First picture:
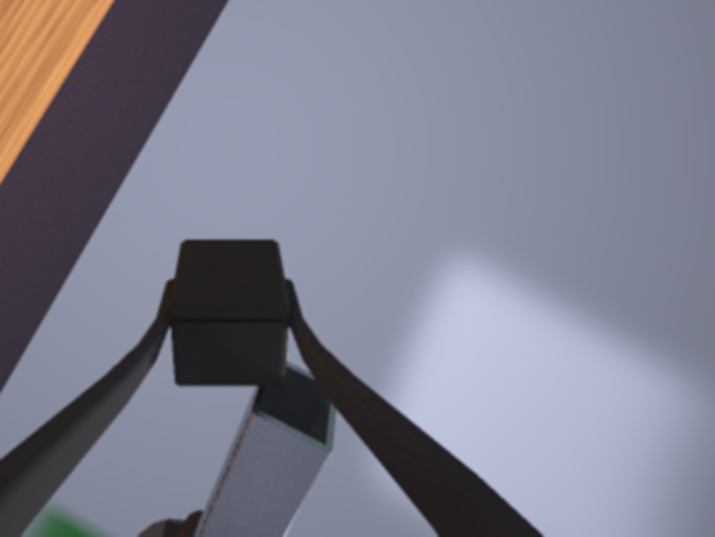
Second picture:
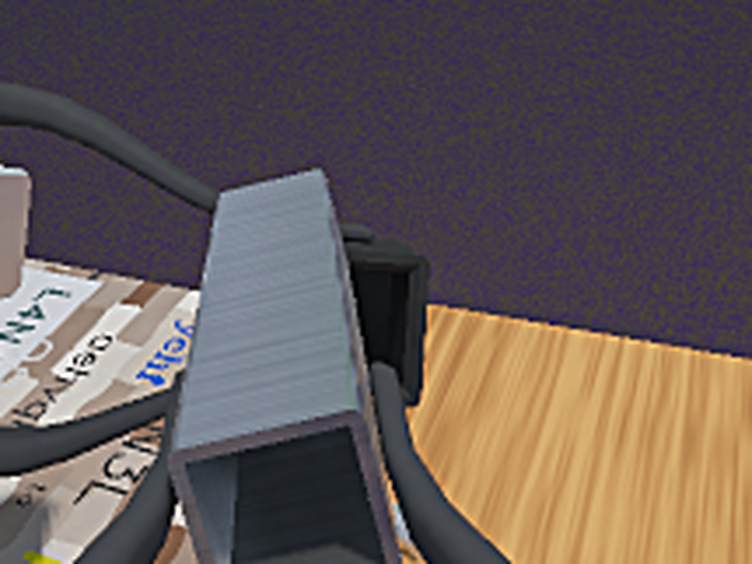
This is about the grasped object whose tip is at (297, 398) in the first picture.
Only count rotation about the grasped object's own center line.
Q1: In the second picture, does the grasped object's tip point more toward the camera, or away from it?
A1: away
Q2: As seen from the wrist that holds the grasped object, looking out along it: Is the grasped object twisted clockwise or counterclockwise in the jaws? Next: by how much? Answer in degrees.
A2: counterclockwise, 13°
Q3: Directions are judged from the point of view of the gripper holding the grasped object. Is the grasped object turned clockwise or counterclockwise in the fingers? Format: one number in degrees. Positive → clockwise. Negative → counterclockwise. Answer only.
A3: -13
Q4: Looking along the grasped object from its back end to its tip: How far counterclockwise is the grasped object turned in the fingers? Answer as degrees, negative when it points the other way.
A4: 13
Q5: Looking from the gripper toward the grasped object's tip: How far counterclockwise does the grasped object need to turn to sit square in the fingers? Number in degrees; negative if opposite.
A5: -13
